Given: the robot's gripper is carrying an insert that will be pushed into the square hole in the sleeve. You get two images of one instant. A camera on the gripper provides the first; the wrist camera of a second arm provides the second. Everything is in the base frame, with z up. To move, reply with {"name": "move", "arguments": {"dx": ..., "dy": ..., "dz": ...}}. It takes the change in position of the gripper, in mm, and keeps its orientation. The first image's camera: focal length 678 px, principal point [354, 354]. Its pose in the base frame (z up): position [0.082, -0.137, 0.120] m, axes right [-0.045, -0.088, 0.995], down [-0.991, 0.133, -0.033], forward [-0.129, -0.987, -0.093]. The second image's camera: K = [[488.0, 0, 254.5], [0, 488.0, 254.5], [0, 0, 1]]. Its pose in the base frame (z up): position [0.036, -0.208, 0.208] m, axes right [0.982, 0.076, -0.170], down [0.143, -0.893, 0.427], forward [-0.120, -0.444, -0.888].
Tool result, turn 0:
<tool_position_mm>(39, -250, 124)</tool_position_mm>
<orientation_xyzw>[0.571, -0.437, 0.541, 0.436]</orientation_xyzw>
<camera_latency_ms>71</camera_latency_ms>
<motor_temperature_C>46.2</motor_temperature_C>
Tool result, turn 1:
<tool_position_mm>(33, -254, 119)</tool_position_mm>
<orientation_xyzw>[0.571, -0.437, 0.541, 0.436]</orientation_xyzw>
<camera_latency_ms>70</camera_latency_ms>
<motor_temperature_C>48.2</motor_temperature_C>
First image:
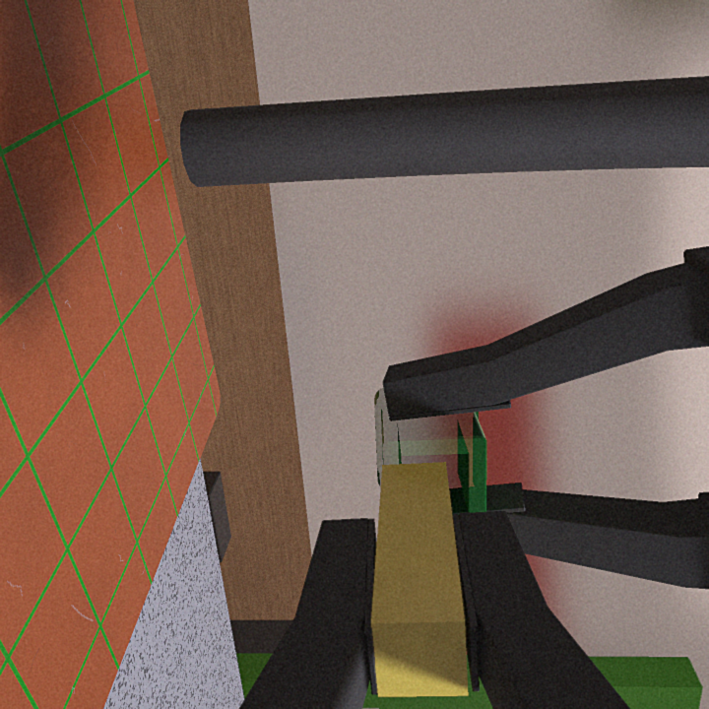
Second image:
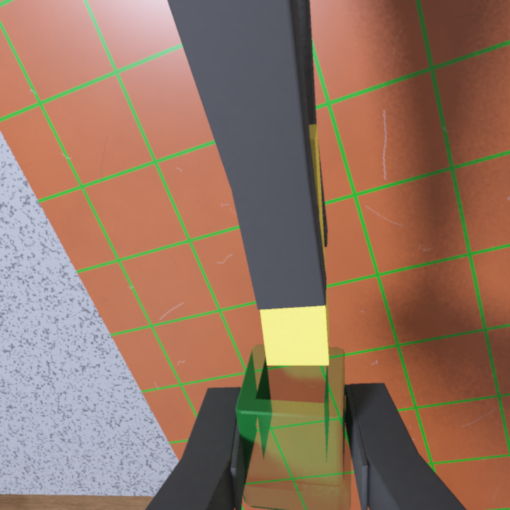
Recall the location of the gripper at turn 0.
(39, -250, 124)
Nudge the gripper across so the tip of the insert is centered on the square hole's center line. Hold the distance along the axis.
{"name": "move", "arguments": {"dx": -1, "dy": 0, "dz": 5}}
